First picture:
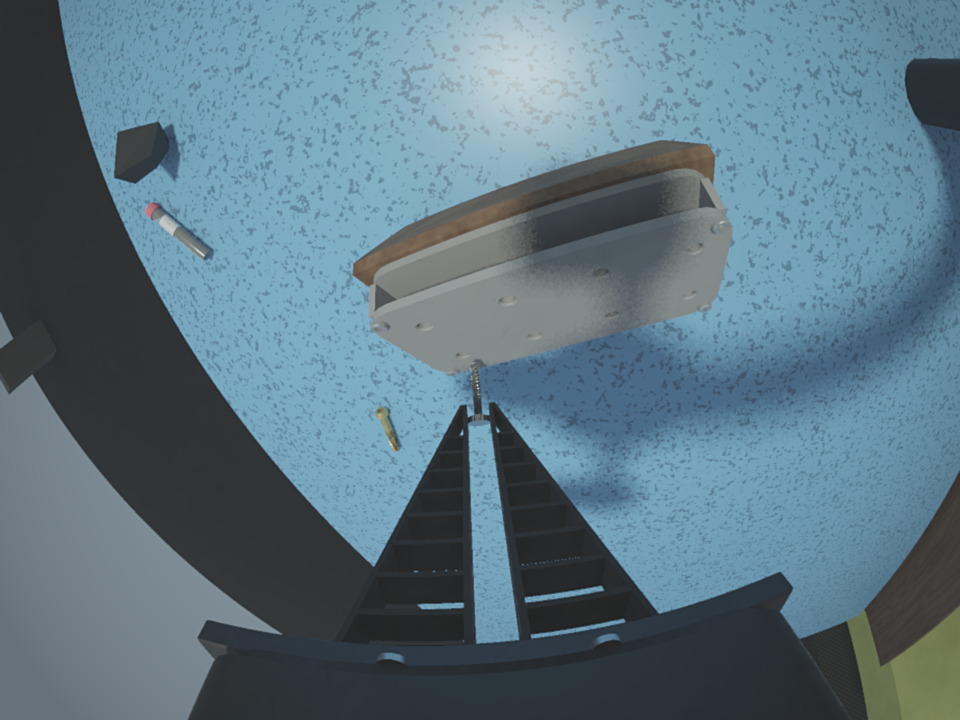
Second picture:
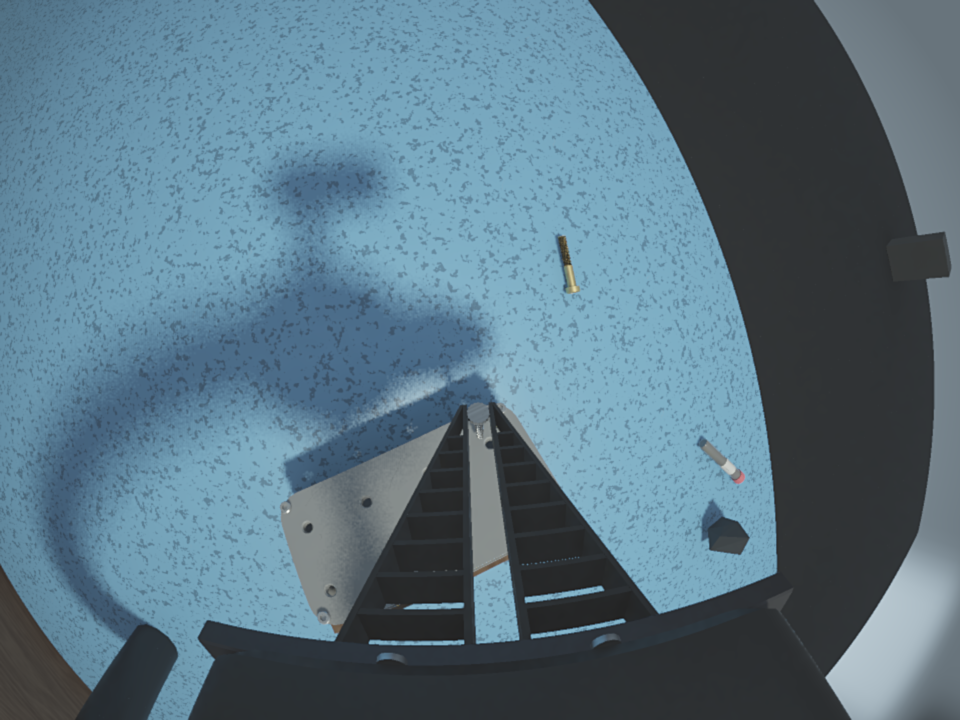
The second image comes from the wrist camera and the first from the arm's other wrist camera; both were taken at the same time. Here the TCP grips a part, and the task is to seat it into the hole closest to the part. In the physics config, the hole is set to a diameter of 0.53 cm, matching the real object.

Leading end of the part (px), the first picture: (474, 364)
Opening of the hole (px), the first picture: (463, 355)
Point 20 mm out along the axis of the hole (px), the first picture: (467, 398)
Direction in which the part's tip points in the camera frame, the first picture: [-0.08, -0.91, 0.40]
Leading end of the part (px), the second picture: (480, 435)
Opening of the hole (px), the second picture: (490, 443)
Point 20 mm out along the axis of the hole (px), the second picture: (489, 427)
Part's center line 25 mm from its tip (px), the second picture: (478, 414)
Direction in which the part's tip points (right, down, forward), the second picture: [0.03, 0.51, 0.86]
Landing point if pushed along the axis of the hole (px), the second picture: (480, 437)
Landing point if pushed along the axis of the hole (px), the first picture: (473, 357)
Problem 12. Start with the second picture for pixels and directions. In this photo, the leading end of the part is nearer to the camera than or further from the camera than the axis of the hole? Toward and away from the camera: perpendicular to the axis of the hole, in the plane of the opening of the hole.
Further
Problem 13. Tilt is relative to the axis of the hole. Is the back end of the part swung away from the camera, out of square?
No
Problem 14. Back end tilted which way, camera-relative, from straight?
Toward the camera.
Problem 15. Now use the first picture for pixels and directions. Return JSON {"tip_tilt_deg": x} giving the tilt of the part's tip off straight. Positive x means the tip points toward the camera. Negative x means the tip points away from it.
{"tip_tilt_deg": -2}
